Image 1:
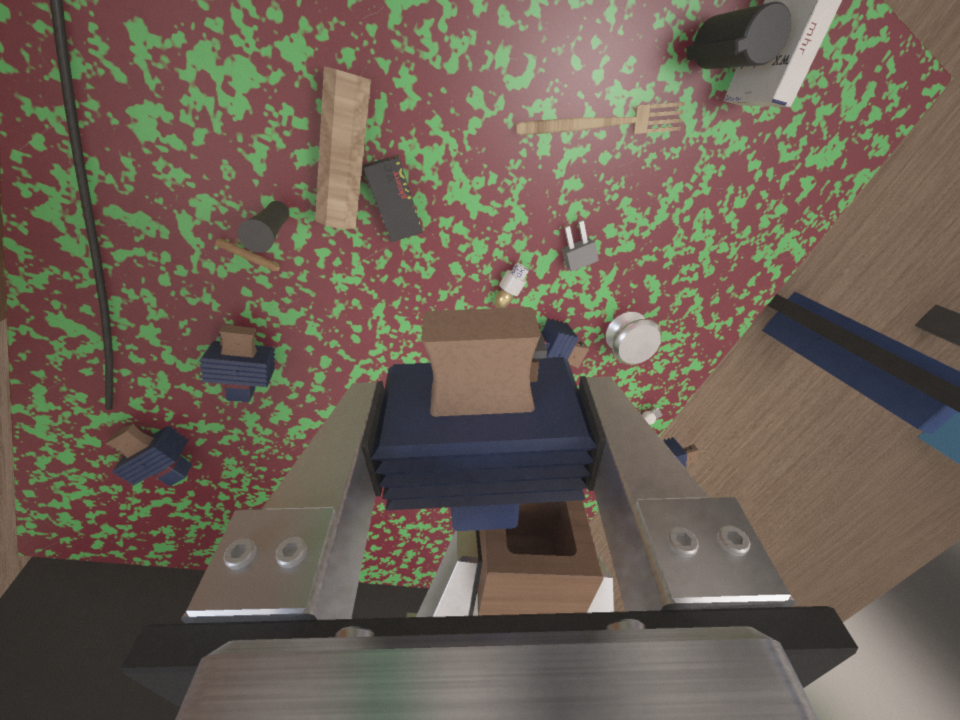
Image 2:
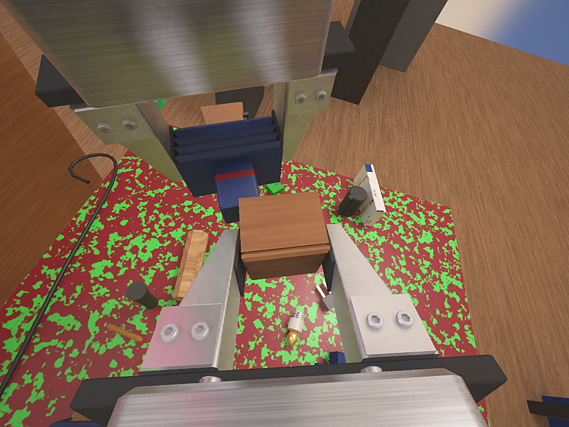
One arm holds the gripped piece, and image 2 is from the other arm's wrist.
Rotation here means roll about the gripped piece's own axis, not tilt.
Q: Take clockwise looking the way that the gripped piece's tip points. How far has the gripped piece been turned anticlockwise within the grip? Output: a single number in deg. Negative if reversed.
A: 2
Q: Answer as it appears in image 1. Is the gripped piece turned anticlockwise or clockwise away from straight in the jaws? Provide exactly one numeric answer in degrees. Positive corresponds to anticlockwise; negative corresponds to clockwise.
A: 2
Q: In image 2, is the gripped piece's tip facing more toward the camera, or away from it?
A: Toward
